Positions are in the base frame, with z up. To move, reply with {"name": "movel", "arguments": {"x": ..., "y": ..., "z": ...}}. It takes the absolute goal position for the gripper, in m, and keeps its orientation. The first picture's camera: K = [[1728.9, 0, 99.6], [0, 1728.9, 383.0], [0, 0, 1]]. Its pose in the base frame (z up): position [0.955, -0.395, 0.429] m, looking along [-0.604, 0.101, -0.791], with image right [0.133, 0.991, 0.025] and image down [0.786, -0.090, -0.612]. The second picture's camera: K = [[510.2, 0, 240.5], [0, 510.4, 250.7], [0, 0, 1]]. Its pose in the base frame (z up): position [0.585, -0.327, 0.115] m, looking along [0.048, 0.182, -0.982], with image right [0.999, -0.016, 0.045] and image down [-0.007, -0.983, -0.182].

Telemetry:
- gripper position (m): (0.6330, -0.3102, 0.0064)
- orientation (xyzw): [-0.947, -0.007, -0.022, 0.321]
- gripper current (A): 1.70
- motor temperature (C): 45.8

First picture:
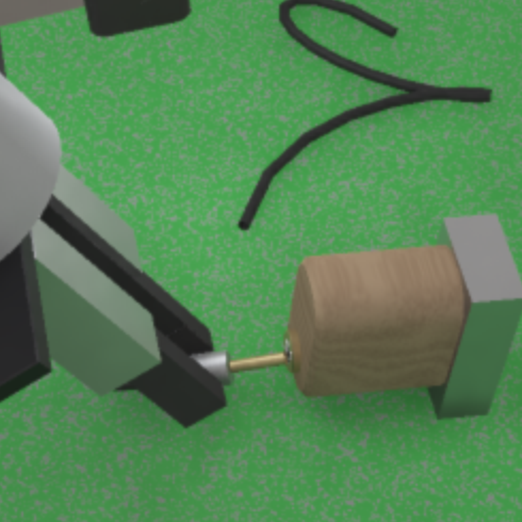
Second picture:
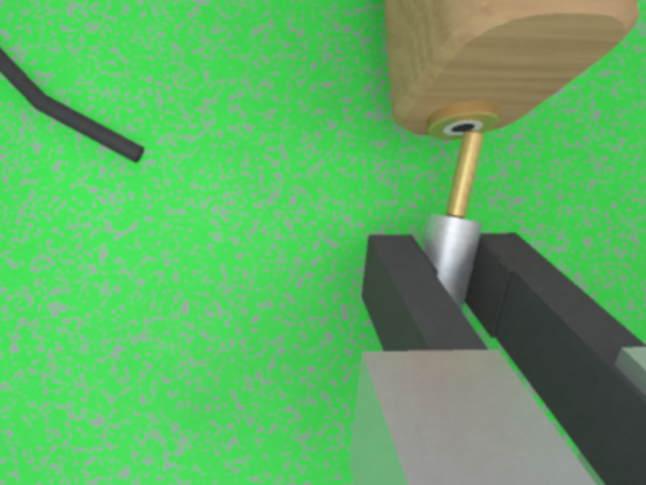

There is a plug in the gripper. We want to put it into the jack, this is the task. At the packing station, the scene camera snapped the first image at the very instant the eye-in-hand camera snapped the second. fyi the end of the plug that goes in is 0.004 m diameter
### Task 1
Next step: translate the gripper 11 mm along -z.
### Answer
{"name": "movel", "arguments": {"x": 0.6330, "y": -0.3102, "z": -0.0046}}
